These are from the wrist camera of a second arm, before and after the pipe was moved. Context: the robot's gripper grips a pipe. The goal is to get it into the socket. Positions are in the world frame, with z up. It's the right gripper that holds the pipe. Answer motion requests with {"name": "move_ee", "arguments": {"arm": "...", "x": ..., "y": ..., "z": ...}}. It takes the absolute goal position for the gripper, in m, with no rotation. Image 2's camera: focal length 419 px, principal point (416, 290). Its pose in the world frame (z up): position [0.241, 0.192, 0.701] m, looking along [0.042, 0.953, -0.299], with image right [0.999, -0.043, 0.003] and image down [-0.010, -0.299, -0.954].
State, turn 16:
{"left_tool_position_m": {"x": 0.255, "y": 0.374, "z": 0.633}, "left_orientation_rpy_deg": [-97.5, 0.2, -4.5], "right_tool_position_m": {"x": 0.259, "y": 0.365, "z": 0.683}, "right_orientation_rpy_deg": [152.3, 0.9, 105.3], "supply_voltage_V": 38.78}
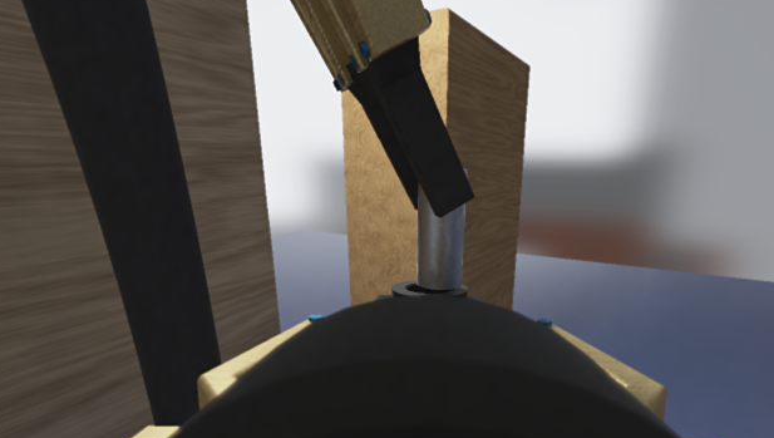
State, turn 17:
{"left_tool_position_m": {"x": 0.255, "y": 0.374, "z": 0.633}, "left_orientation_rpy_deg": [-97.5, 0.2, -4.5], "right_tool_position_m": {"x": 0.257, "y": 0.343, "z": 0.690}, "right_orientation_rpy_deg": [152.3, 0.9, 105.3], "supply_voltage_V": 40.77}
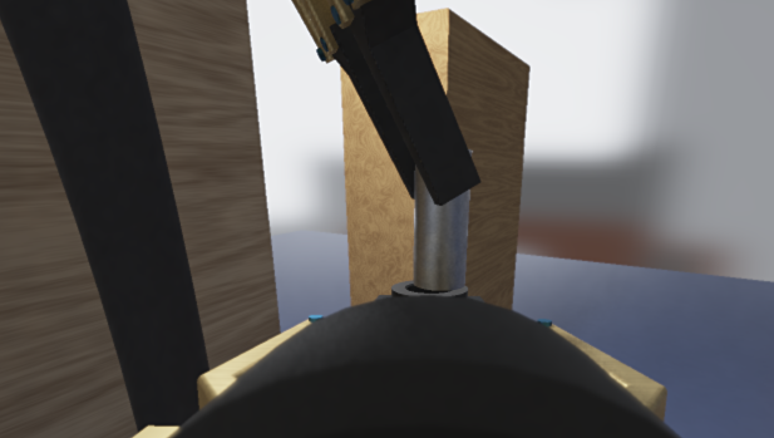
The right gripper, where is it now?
{"x": 0.257, "y": 0.343, "z": 0.690}
